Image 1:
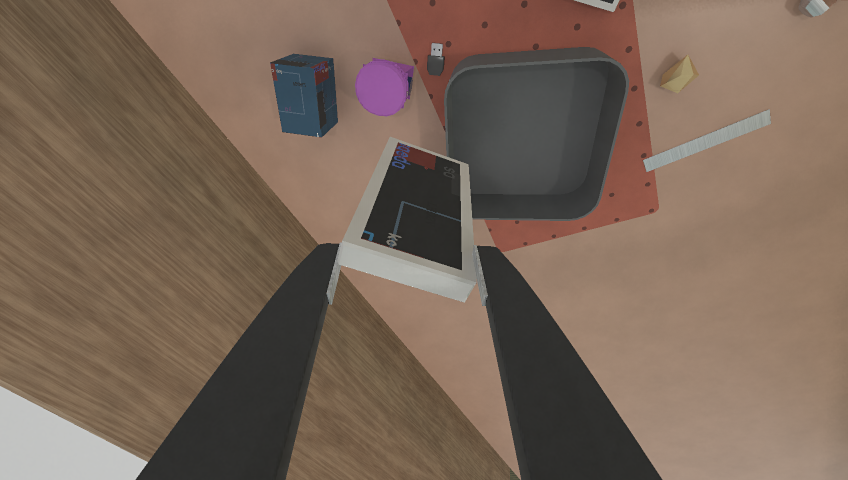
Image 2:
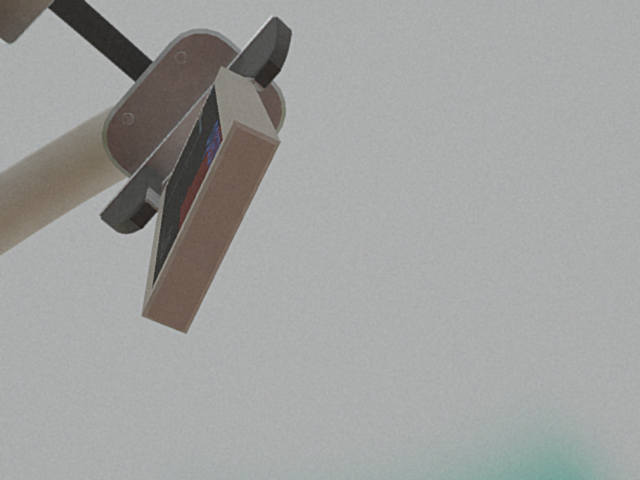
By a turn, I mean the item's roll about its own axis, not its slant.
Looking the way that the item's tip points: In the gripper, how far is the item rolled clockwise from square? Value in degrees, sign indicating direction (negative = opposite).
16
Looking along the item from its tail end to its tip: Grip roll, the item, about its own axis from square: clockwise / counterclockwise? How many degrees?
16° clockwise
